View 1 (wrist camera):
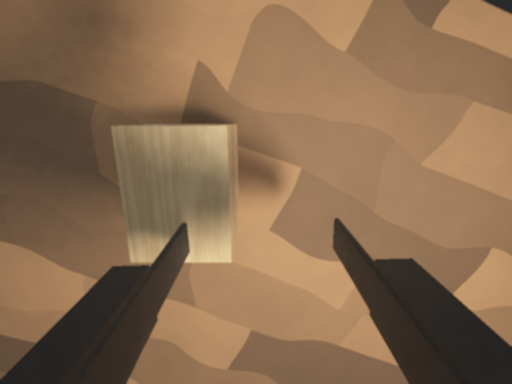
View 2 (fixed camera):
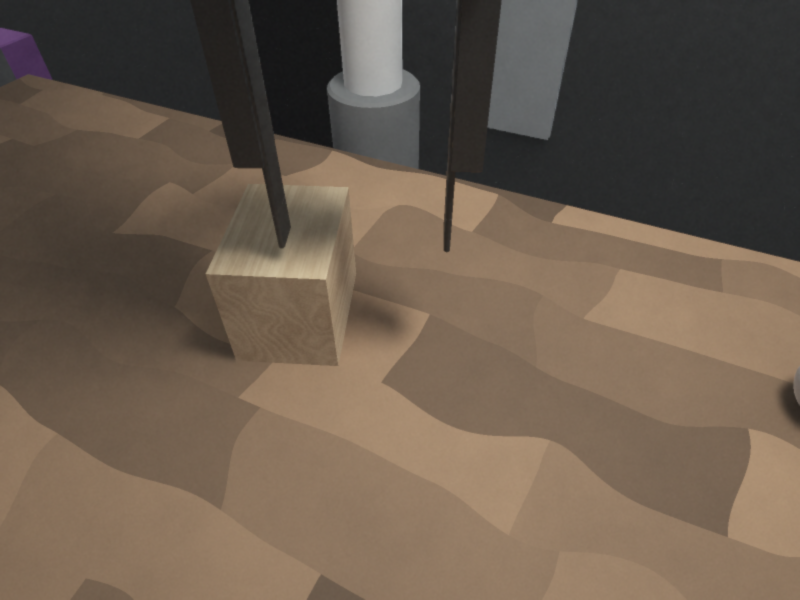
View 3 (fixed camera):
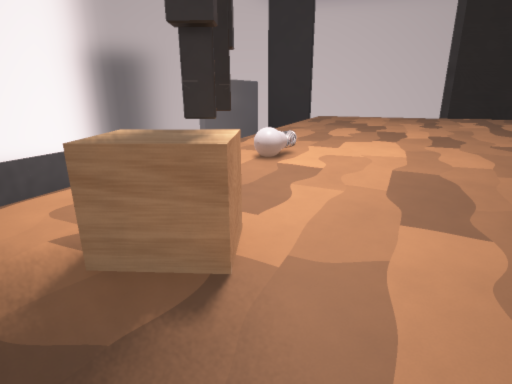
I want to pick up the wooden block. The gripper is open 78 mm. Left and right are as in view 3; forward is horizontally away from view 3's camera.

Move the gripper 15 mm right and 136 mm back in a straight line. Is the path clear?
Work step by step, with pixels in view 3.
Path of the gripper's tip: (211, 114) to (203, 144)
Height above the table: 77 mm to 77 mm
Nothing is in the way.
Answer: Yes.
